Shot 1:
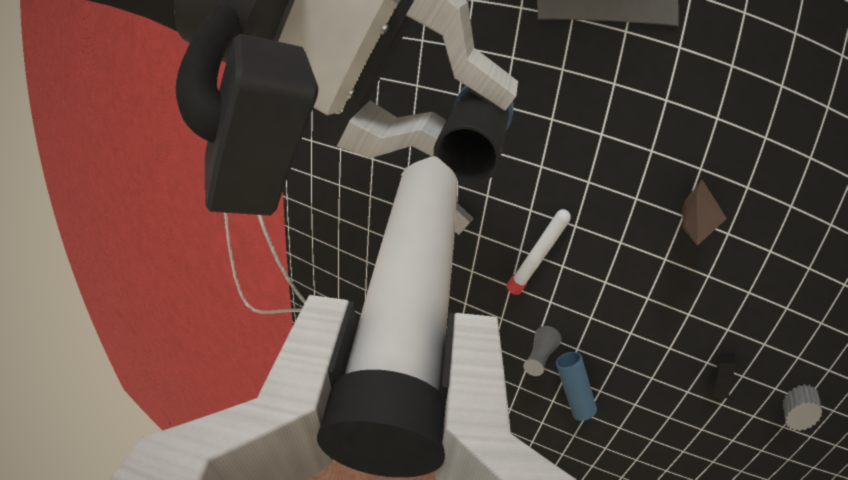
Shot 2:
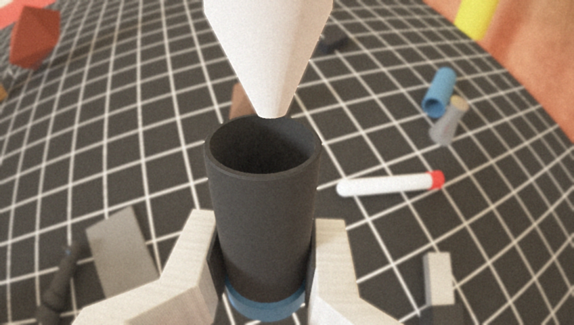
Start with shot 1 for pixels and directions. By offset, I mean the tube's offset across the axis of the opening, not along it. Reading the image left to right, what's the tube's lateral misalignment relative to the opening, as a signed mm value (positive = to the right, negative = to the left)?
-10 mm

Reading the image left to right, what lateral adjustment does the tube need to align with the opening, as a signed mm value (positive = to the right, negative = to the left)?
+10 mm

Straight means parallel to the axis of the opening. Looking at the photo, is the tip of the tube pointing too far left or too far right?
It's pointing too far left.
